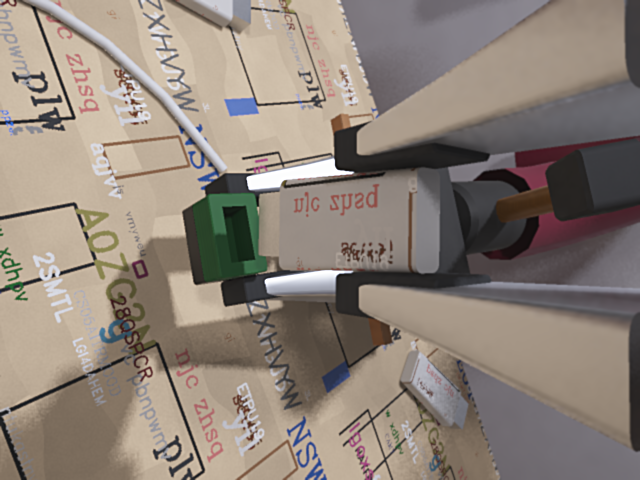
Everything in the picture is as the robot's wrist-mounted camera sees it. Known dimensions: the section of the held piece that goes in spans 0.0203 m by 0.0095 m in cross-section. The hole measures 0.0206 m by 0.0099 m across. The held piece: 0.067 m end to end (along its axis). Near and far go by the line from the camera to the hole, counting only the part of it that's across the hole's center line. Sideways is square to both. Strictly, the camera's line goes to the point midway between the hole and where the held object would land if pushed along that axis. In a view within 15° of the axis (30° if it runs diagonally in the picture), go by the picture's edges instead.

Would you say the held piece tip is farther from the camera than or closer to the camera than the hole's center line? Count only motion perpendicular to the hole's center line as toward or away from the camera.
Farther
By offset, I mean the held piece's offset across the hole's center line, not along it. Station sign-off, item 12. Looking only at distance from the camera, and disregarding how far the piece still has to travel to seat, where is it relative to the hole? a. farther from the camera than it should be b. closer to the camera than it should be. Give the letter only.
a
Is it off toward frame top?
No
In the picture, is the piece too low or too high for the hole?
It's too low in the picture.
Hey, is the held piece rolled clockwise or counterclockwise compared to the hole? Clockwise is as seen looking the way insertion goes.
Clockwise
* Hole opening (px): [238, 233]
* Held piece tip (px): [270, 225]
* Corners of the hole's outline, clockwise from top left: [222, 206], [246, 205], [255, 259], [231, 262]
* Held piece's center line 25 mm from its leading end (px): [316, 223]
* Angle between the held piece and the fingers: 1 deg
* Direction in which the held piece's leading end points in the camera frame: [-0.65, -0.01, 0.76]
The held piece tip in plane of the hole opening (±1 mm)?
No
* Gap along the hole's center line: 19.1 mm
